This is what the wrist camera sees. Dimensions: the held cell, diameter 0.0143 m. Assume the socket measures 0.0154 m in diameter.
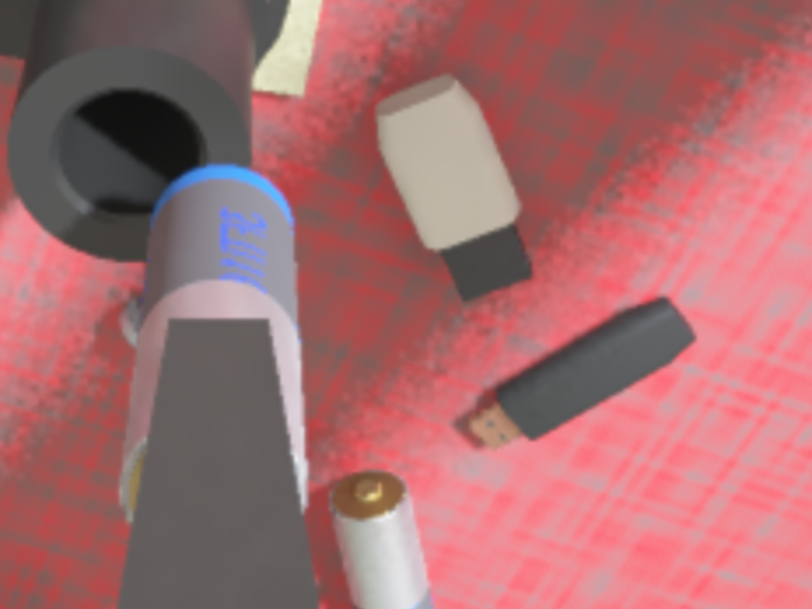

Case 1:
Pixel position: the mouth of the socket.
[128, 159]
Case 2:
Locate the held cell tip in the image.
[221, 231]
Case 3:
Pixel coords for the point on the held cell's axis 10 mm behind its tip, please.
[220, 273]
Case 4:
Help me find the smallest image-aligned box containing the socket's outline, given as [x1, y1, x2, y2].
[57, 94, 199, 220]
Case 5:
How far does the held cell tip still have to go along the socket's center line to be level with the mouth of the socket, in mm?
16.2 mm
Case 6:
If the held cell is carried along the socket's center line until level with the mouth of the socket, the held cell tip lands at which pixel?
[224, 151]
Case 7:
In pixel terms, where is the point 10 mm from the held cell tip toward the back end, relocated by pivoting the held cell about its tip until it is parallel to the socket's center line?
[219, 286]
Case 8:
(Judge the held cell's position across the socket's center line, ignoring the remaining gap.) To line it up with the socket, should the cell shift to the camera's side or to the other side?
the other side
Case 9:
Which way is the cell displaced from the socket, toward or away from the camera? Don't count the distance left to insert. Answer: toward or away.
toward
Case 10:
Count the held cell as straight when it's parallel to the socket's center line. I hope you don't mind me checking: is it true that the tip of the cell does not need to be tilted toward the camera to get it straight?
No
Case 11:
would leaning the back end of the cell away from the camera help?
yes
